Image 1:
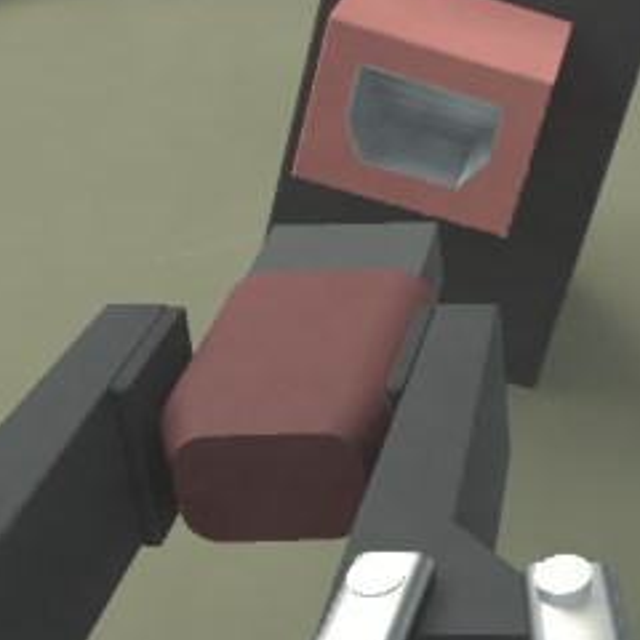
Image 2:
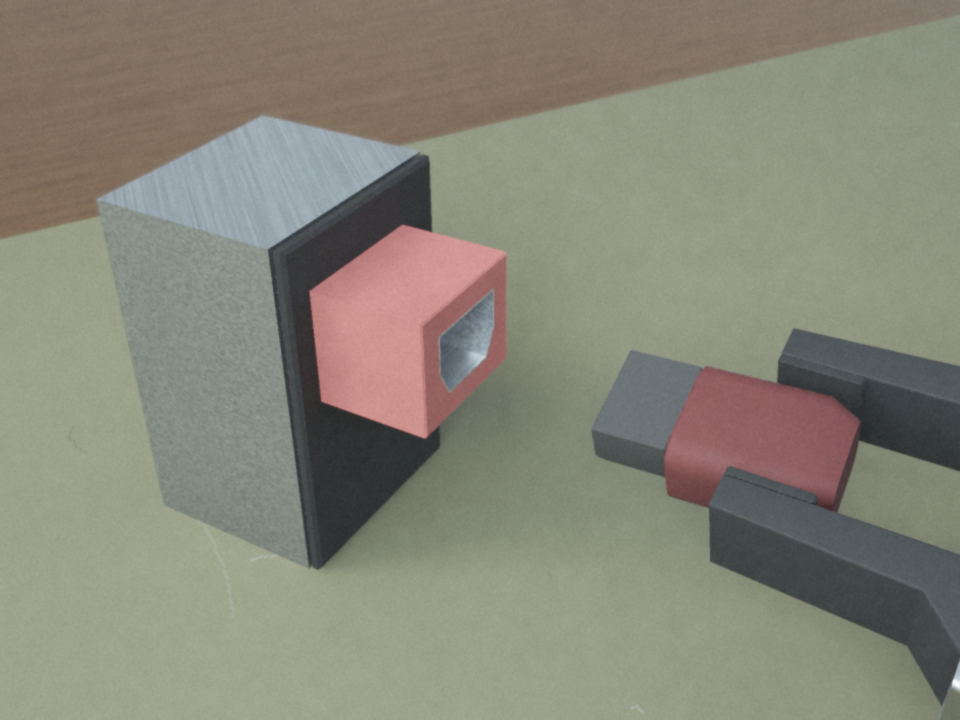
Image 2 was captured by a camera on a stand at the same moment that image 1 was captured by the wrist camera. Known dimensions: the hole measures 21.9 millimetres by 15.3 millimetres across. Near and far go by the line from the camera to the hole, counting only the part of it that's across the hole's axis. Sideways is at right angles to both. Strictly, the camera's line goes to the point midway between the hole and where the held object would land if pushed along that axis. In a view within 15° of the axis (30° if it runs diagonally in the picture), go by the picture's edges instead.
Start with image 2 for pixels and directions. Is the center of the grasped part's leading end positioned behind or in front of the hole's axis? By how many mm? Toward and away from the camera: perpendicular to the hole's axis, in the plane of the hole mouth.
Behind, 4 mm

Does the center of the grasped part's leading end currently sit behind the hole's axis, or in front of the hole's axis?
Behind

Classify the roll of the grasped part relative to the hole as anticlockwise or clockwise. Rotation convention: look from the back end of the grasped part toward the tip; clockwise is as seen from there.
Anticlockwise

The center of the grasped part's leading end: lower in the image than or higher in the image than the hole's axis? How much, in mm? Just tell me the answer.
Lower, 4 mm
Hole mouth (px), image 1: (420, 130)
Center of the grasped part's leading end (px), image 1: (361, 272)
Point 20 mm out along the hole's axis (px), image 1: (392, 188)
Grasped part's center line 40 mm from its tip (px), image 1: (287, 451)
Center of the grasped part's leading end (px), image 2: (614, 410)
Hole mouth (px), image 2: (467, 343)
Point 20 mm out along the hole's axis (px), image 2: (551, 369)
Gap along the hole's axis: 34 mm
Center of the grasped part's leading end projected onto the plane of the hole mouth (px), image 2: (469, 364)
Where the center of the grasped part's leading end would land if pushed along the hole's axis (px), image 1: (414, 162)

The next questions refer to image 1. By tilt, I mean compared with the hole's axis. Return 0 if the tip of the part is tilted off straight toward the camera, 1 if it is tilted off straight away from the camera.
1

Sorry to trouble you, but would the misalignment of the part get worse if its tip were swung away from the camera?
Yes
